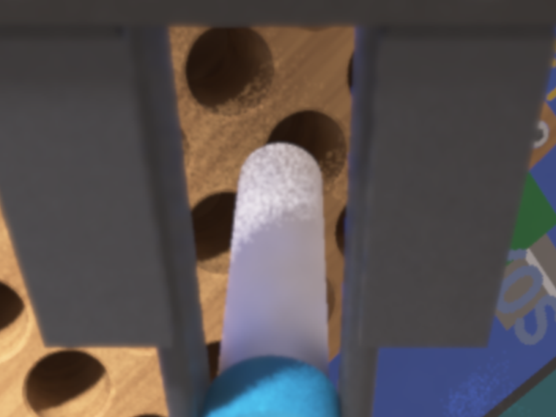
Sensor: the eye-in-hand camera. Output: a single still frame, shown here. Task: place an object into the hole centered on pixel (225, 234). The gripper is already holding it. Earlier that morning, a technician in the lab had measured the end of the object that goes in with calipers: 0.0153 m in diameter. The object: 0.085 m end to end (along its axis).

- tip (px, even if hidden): (280, 180)
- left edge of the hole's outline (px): (183, 238)
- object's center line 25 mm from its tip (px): (278, 243)
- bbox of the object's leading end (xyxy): [243, 145, 317, 214]
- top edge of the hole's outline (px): (224, 193)
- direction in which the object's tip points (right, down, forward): [0.00, -0.58, 0.81]
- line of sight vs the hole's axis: 21.9°
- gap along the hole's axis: 0.64 cm
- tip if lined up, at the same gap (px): (233, 245)
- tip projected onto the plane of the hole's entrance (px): (271, 171)
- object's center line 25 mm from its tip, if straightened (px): (321, 219)
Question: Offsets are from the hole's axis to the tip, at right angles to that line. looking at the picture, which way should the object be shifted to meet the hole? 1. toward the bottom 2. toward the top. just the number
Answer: 1
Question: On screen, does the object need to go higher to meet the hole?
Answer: No
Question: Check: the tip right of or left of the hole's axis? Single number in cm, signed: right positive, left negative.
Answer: 0.92
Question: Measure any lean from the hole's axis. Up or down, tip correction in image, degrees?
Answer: Down 9.0°
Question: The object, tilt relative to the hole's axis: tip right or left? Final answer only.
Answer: right
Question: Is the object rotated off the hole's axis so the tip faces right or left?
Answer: right
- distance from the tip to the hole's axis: 1.48 cm
